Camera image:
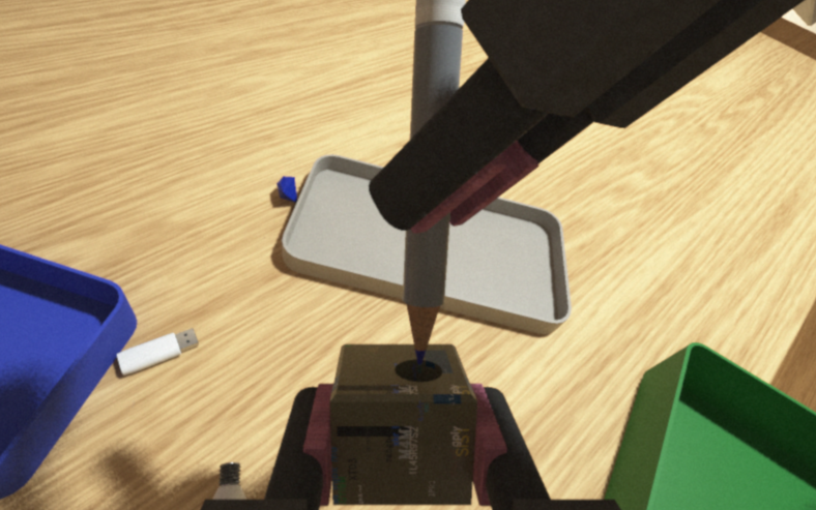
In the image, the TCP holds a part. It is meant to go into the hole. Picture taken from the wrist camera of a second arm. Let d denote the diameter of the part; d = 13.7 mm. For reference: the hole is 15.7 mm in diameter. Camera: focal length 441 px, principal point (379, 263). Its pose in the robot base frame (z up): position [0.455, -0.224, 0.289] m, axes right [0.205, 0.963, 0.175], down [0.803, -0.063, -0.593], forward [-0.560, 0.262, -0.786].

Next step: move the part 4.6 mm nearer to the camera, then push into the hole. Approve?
Yes. It's already straight, so go ahead.
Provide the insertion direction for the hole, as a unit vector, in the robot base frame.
[0.65, 0.00, -0.76]
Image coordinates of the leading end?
(419, 363)
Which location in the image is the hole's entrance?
(418, 370)
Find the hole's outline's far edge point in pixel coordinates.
(418, 359)
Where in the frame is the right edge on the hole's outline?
(442, 371)
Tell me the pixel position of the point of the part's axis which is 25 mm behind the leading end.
(423, 293)
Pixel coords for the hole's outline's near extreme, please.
(418, 382)
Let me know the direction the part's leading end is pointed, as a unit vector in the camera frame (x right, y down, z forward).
[-0.03, 0.97, 0.24]
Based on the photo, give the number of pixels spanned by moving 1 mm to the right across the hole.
3.1
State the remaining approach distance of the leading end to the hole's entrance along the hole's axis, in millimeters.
0.1 mm
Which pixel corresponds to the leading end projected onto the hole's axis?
(418, 369)
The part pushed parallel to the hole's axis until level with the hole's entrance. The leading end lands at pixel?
(419, 363)
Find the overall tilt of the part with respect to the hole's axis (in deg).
1.8°
